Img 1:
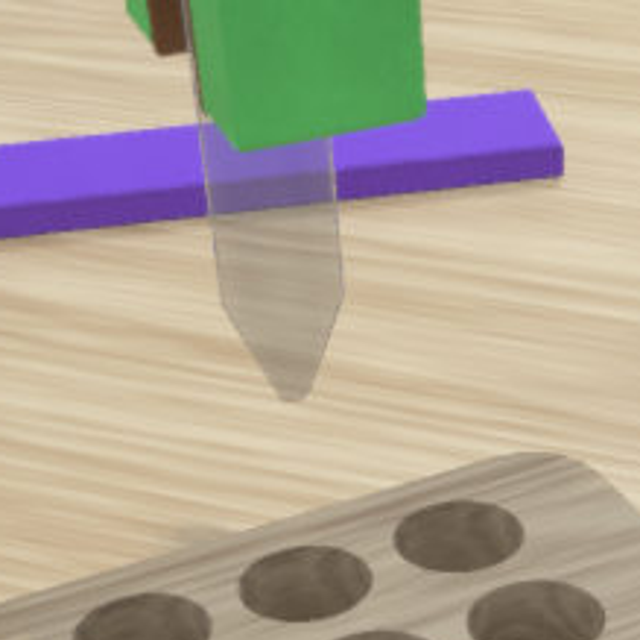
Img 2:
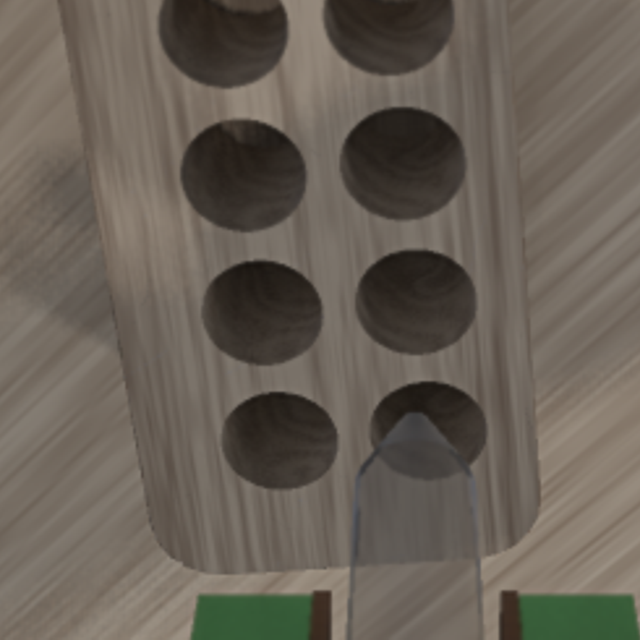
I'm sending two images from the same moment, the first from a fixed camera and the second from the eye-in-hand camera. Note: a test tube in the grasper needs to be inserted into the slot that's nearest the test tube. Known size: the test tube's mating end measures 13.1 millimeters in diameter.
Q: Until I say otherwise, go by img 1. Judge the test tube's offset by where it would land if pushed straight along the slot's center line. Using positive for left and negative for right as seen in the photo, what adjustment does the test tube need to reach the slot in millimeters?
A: +1.1 mm
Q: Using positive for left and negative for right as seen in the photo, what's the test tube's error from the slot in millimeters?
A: -1.1 mm
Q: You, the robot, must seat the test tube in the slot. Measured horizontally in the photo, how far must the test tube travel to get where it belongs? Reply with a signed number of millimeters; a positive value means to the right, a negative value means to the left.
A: -1.1 mm
